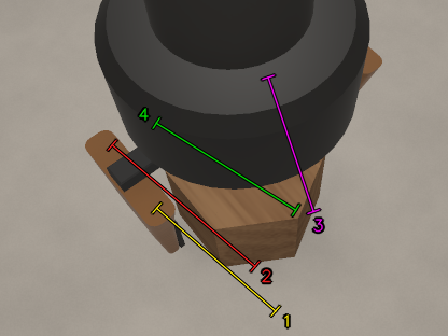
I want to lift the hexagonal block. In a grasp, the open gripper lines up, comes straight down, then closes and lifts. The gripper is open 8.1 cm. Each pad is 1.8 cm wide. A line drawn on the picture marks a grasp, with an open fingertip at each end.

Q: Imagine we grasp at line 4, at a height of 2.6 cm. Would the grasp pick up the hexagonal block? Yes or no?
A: No
